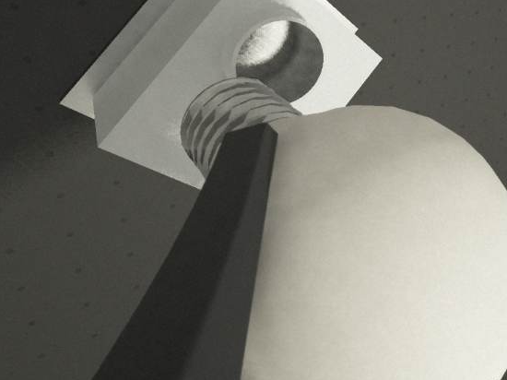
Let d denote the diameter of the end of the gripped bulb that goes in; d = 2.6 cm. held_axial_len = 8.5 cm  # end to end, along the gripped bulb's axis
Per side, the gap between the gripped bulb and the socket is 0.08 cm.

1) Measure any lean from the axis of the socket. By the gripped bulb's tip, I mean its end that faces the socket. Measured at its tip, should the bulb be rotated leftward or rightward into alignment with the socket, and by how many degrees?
Rightward, 8°
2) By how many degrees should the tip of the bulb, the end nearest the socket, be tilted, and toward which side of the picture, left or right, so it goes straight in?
8° to the right
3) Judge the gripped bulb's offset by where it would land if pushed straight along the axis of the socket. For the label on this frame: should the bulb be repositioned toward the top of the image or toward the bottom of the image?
Top
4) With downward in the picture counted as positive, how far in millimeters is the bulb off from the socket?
+4 mm
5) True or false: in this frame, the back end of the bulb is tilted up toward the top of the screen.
False
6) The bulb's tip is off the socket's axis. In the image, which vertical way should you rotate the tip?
Down
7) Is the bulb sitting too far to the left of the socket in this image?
Yes
